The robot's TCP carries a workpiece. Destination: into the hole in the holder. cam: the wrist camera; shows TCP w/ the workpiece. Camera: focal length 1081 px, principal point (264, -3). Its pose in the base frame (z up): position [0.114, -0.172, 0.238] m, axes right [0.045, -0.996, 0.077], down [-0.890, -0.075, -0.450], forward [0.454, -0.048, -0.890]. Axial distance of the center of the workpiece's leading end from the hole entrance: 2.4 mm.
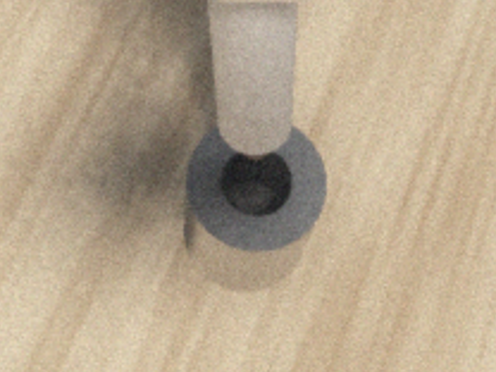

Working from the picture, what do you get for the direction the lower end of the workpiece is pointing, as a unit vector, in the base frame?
[-0.09, -0.08, -0.99]
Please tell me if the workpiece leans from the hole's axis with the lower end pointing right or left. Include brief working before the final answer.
Lower end at (255, 159)
50 mm back along its center line: (253, 26)
If it were straight, that would be at (278, 54)
The difference has a component of 31.1 px left
At about 6.56 px/mm, that's 31.1 / 6.56 = 4.7 mm
Its tail end leans asin(4.7 / 50) = 5° that way, so its lower end points right
=> right
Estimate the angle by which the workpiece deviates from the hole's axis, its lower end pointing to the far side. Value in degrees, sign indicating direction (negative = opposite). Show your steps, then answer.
Lower end at (255, 159)
50 mm back along its center line: (253, 26)
If it were straight, that would be at (278, 54)
The difference has a component of 22.4 px to the far side
At about 5.96 px/mm, that's 22.4 / 5.96 = 3.8 mm
Its tail end leans asin(3.8 / 50) = 4° that way, so its lower end points to the near side
=> -4
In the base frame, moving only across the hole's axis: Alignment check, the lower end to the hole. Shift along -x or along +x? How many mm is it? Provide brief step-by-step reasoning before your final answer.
Move right ≈ 1.1 mm, along [-0.17, -0.99, 0.00]
Move to the far side ≈ -3.5 mm, along [0.99, -0.17, 0.00]
x: 1.1 × -0.17 + -3.5 × 0.99 = -3.7 mm
=> -x, 3.7 mm
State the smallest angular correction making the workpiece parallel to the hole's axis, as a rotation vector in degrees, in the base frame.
[5, -5, 0]
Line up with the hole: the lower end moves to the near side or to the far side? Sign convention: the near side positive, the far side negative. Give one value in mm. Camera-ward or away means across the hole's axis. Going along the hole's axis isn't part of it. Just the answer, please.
3.5
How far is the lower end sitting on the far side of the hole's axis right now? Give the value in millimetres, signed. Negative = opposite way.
3.5
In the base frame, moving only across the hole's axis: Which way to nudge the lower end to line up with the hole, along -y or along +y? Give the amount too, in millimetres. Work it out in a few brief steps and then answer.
Move right ≈ 1.1 mm, along [-0.17, -0.99, 0.00]
Move to the far side ≈ -3.5 mm, along [0.99, -0.17, 0.00]
y: 1.1 × -0.99 + -3.5 × -0.17 = -0.5 mm
=> -y, 0.5 mm
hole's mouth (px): (256, 181)
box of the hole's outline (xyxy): [221, 147, 292, 216]
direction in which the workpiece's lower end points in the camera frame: [0.00, 0.53, 0.85]
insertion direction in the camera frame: [-0.08, 0.45, 0.89]
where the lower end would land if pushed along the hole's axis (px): (255, 163)
